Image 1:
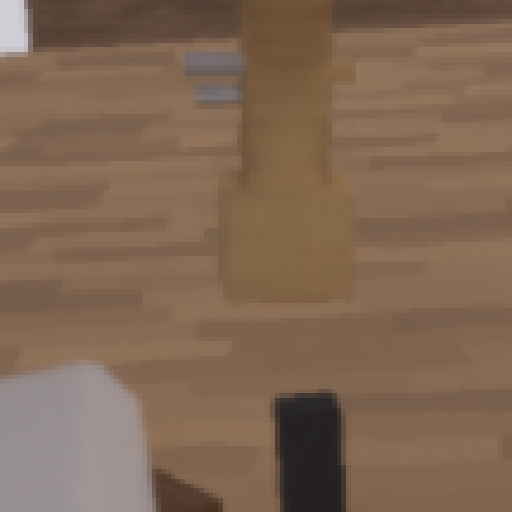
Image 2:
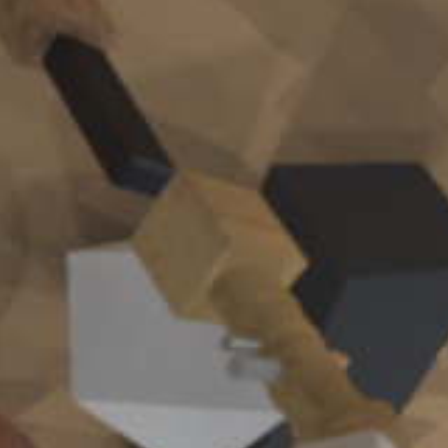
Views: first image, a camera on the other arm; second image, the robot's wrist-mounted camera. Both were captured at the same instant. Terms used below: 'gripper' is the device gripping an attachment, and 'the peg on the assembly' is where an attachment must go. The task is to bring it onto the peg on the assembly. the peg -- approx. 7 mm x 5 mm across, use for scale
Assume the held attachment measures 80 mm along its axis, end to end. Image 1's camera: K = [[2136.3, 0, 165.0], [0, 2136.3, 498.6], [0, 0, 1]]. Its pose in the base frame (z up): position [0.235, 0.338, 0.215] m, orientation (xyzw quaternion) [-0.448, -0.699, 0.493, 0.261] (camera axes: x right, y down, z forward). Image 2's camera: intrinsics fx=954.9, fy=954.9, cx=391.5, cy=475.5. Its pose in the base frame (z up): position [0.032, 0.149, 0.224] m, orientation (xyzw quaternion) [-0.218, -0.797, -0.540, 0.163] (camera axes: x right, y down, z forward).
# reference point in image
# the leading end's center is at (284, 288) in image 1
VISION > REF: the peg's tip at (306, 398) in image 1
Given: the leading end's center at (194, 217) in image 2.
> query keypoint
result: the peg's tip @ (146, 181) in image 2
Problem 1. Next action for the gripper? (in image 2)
Swing the attachment's tail end 2° left and 3° toward the camera, pivoting on its leading end. Shift the attachment 3 mm left and 3 mm away from the camera. Then guide it straight on.
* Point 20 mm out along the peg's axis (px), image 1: (296, 220)
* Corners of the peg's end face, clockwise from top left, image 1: (279, 396), (329, 391), (334, 401), (283, 406)
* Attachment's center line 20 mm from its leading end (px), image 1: (285, 105)
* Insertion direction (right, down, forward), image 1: [0.08, 0.92, 0.38]
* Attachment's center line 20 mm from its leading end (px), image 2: (278, 342)
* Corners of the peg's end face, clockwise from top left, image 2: (136, 164), (171, 176), (156, 197), (121, 186)
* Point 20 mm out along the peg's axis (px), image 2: (214, 295)
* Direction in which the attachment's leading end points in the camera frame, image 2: [-0.53, -0.79, 0.31]
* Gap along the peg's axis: 11 mm
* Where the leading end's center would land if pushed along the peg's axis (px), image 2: (155, 153)
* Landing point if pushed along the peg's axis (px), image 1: (289, 387)

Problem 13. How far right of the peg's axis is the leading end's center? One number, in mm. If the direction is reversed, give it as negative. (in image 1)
-2
